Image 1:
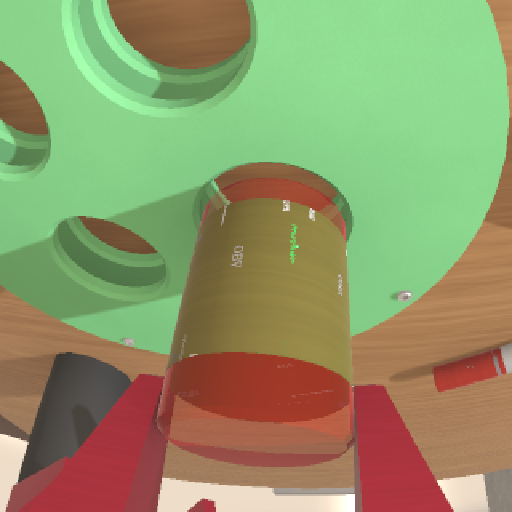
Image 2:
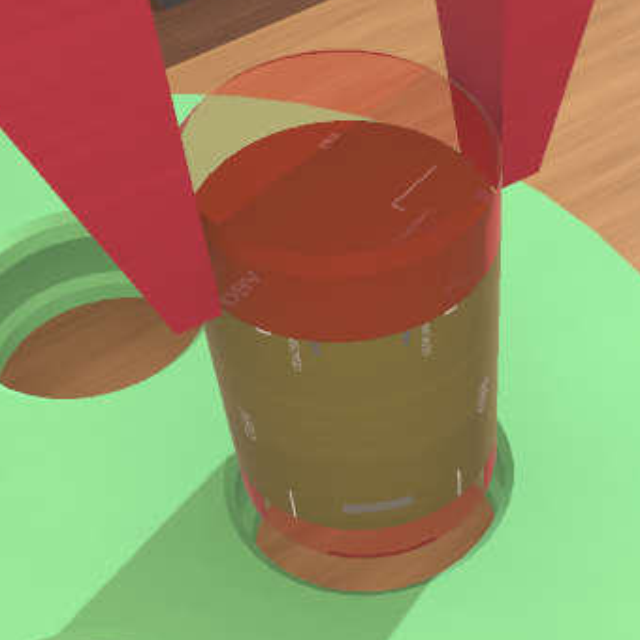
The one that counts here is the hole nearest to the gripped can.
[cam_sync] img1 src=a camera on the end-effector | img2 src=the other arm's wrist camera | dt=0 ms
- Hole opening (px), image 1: [271, 224]
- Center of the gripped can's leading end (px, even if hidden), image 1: [273, 227]
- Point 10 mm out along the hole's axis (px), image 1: [269, 246]
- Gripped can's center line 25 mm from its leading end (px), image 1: [267, 286]
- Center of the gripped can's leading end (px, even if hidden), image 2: [369, 457]
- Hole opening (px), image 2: [369, 470]
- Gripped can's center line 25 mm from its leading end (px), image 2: [360, 372]
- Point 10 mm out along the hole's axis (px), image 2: [366, 439]
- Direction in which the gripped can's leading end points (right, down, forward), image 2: [-0.03, 0.57, 0.82]
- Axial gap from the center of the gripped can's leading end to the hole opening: 2.5 mm
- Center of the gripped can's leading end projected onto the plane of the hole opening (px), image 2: [370, 464]
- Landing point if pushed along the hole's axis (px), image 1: [274, 222]
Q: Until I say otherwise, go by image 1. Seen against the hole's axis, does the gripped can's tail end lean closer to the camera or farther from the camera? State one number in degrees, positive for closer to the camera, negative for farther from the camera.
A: 0
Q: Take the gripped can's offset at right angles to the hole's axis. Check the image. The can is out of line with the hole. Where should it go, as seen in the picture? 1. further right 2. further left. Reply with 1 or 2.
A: 2
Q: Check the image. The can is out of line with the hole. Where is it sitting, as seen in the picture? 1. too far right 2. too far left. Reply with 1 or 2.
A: 1
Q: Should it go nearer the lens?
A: No
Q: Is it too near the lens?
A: Yes
